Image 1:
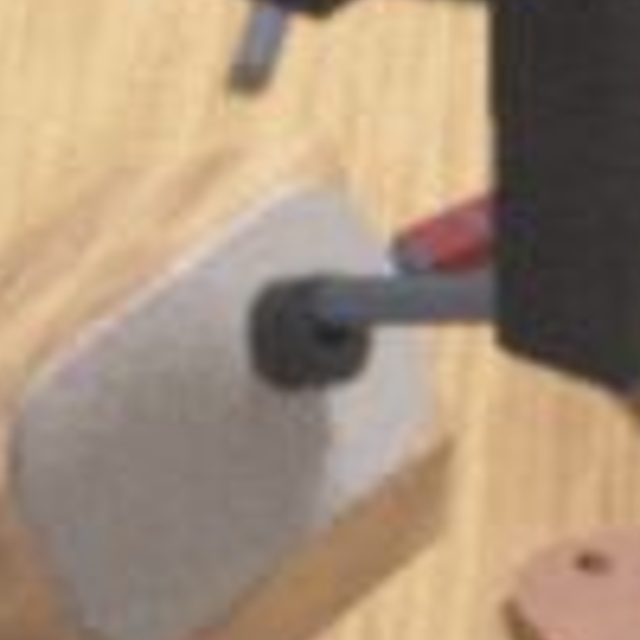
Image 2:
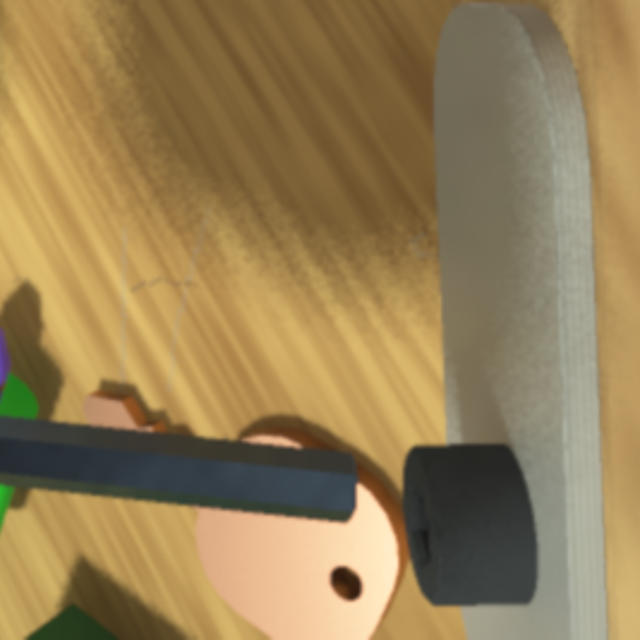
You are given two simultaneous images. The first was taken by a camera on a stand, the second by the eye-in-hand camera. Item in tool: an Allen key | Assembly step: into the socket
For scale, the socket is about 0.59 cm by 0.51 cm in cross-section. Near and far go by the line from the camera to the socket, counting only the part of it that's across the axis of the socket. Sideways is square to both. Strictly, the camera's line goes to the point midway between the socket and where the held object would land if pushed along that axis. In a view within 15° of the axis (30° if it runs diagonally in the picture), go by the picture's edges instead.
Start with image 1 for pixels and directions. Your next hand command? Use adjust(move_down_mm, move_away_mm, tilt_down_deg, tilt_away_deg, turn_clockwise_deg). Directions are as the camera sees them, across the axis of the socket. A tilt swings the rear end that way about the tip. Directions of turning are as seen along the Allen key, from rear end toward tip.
adjust(2.9, 6.5, -5, 5, 11)
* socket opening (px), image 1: (336,328)
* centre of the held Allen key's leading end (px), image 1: (331,301)
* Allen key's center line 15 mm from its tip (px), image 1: (427,300)
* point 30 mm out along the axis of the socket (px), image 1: (543,299)
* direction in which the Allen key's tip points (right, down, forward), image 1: [-0.69, 0.06, 0.72]
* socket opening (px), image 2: (419,524)
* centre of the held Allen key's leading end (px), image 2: (352,488)
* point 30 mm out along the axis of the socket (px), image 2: (53,531)
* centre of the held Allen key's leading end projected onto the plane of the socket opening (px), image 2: (433,486)
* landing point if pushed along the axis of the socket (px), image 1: (290,307)

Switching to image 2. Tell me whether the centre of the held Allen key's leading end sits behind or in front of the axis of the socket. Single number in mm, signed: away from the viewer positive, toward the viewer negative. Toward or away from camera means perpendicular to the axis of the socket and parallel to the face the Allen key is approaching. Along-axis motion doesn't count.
-6.6

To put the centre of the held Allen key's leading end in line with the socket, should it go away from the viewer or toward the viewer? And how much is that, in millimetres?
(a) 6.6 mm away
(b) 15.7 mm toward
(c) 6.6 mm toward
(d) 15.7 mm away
a
